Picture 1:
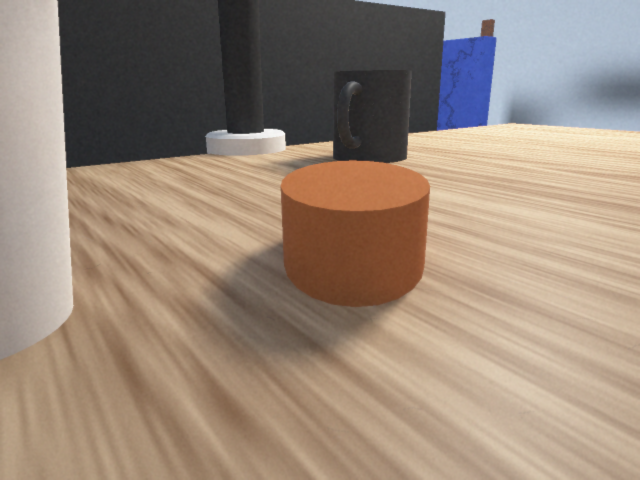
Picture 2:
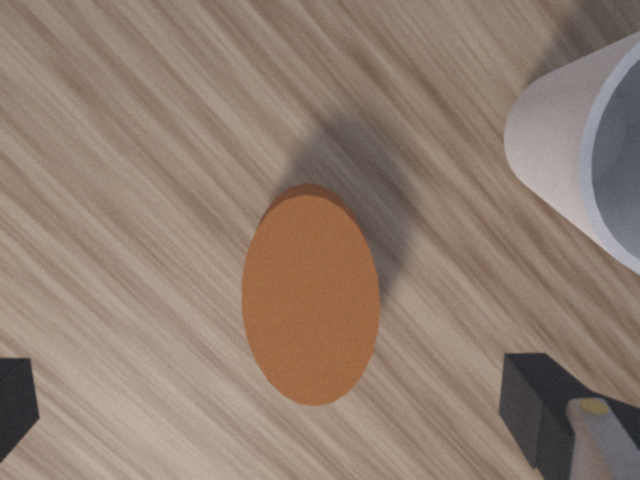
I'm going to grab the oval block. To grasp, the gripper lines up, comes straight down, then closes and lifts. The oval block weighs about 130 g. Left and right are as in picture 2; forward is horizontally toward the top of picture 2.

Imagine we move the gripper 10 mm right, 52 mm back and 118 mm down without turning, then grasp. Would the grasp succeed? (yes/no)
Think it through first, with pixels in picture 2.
Open fingertips: (202, 353) and (424, 351)
Their height above the table: 15 mm
Way in: clear.
The fingers overlap it by 18 mm from their tips.
Width at the pads: 51 mm
Once gripped, the pads press on it about 20° from head-on.
Weight: about 130 g
Center of mass: (311, 292), 30 mm horizontally from the middle of where it's gripped
The pads can hold that.
Answer: yes
